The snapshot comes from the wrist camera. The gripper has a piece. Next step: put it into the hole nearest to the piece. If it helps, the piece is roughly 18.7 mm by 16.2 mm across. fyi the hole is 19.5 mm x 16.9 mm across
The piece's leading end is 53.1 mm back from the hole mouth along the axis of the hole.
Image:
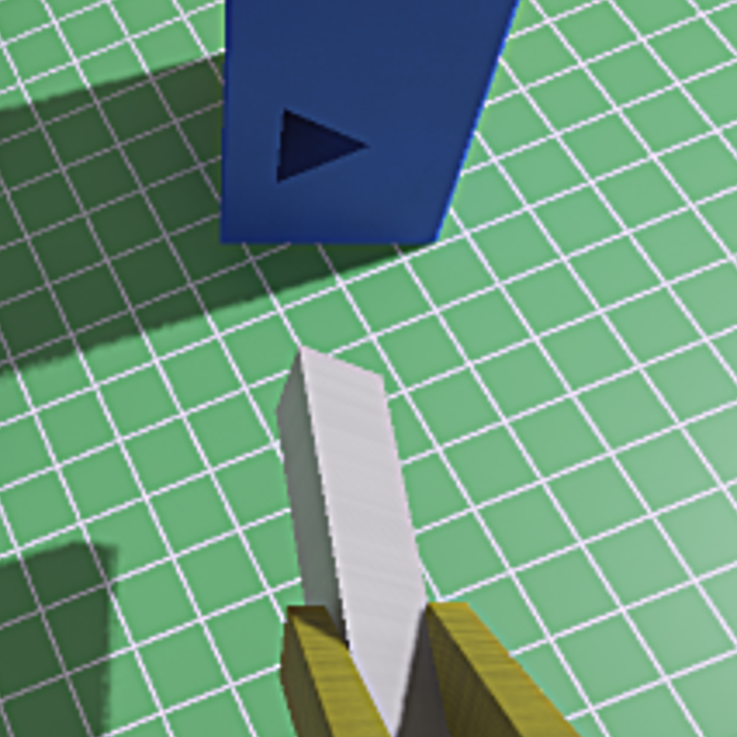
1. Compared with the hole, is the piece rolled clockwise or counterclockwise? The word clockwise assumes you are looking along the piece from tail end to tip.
Clockwise
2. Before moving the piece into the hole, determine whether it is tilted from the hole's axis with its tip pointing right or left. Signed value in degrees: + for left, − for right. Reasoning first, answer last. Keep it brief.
Tip at (317, 375)
50 mm back along its center line: (366, 653)
If it were straight, that would be at (310, 661)
The difference has a component of 54.5 px right
At about 6.86 px/mm, that's 54.5 / 6.86 = 7.9 mm
Its tail end leans asin(7.9 / 50) = 9° that way, so its tip points left
So: +9
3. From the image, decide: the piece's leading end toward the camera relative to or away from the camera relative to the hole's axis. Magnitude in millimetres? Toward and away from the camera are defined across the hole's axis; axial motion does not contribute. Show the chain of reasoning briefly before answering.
Tip at (317, 375), hole at (309, 147)
Gap along the axis ≈ 53.1 mm
Pushed straight in, it lands at (324, 123)
Its miss has a component of 23.0 px toward the camera
Scale that way ≈ 3.95 px/mm
Offset = 23.0 / 3.95 = 5.8 mm
So: Toward, 5.8 mm
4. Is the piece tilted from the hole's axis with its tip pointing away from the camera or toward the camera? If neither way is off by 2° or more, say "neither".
Away
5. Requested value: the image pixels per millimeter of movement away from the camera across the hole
3.8
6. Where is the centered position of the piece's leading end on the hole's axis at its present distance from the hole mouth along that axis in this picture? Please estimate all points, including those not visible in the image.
(301, 393)
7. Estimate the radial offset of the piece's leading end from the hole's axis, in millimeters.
6.4 mm
